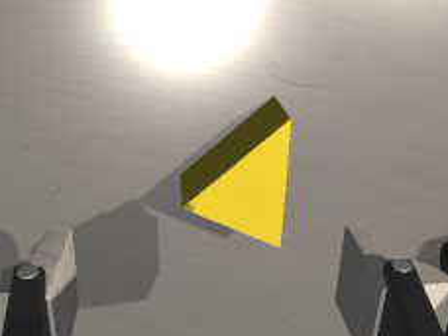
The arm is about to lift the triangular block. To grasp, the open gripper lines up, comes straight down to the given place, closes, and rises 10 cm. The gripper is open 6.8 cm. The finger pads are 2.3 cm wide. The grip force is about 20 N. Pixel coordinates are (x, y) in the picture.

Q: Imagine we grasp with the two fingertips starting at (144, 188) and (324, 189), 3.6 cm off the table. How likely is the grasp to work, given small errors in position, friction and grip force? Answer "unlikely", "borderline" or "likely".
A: borderline
